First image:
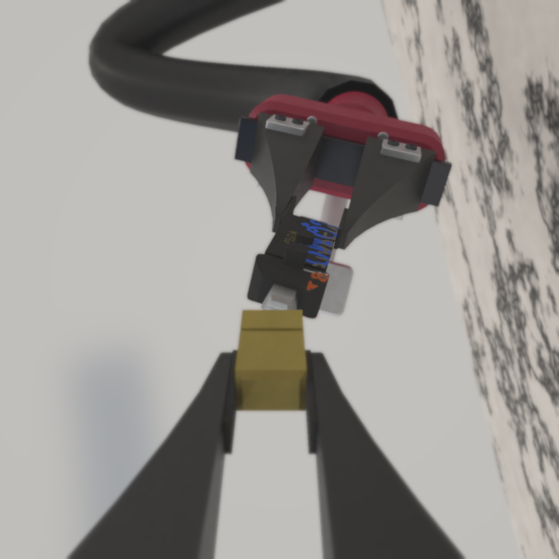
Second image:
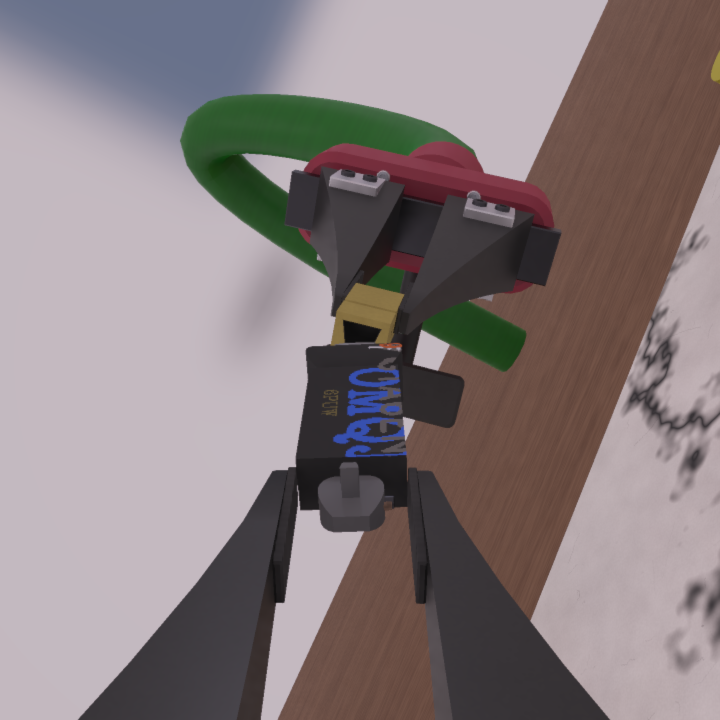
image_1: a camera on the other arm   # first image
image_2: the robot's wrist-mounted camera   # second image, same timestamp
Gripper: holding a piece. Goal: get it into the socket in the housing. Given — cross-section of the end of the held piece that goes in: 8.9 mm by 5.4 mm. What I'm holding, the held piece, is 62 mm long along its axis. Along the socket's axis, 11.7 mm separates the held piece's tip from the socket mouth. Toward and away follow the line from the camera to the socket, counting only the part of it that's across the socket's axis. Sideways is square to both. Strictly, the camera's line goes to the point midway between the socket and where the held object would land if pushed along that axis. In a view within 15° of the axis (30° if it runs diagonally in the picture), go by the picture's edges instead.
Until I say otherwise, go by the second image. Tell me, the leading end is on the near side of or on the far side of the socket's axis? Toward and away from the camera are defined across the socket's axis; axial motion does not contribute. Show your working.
Leading end at (355, 349), socket at (359, 335)
Gap along the axis ≈ 11.7 mm
Pushed straight in, it lands at (365, 331)
Its miss has a component of 6.4 px to the near side
Scale that way ≈ 3.88 px/mm
Offset = 6.4 / 3.88 = 1.6 mm
So: Near side
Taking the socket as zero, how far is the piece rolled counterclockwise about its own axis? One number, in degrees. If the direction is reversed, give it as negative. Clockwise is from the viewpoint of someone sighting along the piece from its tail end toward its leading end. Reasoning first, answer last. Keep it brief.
Across its leading end, its midline runs from (343, 350) to (368, 349)
Matched to the socket, that would run from (343, 347) to (368, 352)
So it's rolled about 13° counterclockwise
So: +13
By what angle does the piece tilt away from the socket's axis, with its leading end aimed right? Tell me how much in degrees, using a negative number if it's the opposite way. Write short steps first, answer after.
Leading end at (355, 349)
50 mm back along its center line: (352, 476)
If it were straight, that would be at (293, 466)
The difference has a component of 56.8 px right
At about 6.25 px/mm, that's 56.8 / 6.25 = 9.1 mm
Its tail end leans asin(9.1 / 50) = 10° that way, so its leading end points left
So: -10
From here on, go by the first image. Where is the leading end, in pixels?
(277, 308)
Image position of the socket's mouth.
(272, 328)
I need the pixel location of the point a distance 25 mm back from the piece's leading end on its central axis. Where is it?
(295, 267)
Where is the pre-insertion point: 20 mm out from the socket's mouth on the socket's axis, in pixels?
(273, 288)
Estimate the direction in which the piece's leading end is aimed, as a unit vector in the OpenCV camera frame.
[-0.19, 0.42, -0.89]
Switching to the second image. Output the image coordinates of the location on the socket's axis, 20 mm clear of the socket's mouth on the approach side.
(341, 369)
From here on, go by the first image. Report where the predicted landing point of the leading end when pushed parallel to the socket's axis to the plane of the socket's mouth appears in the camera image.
(277, 333)
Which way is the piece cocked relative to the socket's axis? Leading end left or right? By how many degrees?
11° left
